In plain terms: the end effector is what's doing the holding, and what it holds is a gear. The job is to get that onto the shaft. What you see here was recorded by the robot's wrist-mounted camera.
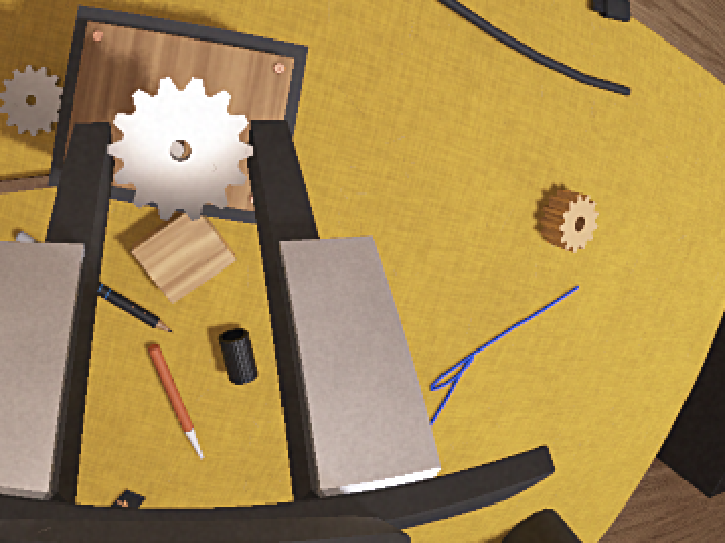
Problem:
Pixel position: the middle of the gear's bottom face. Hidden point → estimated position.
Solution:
[180, 146]
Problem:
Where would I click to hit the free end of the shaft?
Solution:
[175, 150]
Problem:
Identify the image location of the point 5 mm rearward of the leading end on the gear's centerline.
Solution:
[180, 148]
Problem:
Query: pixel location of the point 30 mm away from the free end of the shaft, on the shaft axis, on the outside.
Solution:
[173, 163]
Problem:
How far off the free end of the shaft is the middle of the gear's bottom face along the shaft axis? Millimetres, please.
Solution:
Can't tell exactly when looking along the axis: probably 0 to 9 mm. A side view would settle it.
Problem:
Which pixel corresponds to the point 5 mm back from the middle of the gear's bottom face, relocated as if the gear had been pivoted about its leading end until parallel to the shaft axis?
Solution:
[180, 148]
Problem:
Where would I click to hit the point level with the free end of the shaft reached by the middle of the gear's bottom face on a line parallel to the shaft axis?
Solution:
[180, 146]
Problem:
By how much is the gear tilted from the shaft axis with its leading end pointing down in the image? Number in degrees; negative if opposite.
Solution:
0.0
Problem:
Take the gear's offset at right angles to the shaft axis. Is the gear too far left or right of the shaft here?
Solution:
right
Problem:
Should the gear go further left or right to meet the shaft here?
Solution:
left
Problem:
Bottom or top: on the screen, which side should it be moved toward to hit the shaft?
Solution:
bottom
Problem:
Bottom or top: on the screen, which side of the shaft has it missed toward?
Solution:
top
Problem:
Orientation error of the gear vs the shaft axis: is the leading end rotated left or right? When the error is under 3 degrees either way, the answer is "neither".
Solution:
neither
